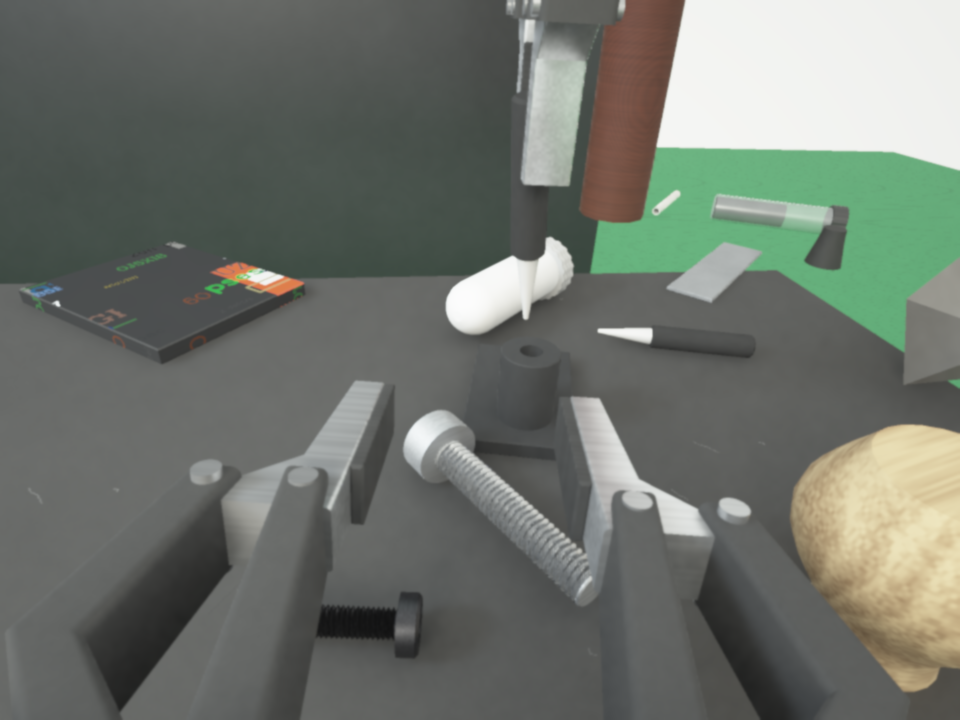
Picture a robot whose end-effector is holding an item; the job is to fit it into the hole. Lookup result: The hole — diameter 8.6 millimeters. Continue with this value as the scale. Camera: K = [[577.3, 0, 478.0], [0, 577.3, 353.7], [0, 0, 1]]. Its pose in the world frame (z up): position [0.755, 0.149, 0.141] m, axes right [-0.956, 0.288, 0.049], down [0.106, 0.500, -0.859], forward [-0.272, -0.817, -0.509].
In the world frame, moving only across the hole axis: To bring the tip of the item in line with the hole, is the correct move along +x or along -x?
-x
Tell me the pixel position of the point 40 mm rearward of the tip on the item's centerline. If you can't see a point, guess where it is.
[529, 214]
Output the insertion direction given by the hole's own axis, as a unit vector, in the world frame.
[0.00, 0.00, -1.00]
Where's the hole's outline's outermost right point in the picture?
[543, 352]
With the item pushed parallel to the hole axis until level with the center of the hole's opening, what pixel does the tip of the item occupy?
[522, 350]
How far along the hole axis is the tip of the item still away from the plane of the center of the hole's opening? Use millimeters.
13.4 mm
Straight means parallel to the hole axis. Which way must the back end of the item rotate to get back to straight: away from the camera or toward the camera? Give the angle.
Away from the camera, 10°
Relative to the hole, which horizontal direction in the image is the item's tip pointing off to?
Right
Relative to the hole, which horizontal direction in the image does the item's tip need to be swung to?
Left
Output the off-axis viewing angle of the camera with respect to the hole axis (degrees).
60°
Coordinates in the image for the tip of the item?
[525, 317]
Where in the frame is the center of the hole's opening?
[531, 350]
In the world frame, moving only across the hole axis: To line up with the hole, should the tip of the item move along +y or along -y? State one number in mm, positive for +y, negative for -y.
1.1
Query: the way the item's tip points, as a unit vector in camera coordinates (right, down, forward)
[0.03, 0.77, 0.64]
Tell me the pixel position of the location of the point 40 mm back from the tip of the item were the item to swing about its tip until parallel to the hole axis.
[537, 207]
